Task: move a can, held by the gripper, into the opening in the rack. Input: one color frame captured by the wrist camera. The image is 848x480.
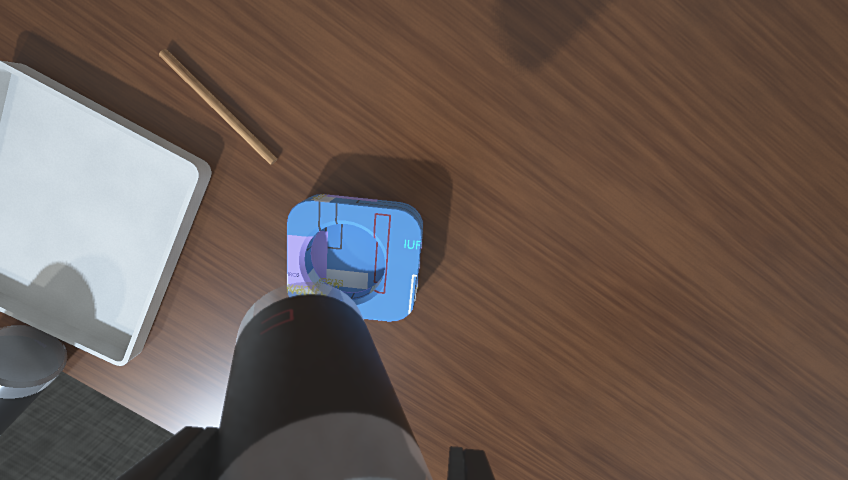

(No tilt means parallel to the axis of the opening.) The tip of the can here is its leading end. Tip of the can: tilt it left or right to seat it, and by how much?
Right by 22°

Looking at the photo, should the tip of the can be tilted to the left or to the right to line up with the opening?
To the right.

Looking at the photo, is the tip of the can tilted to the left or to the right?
To the left.

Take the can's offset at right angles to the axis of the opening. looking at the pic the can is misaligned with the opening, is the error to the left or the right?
to the right
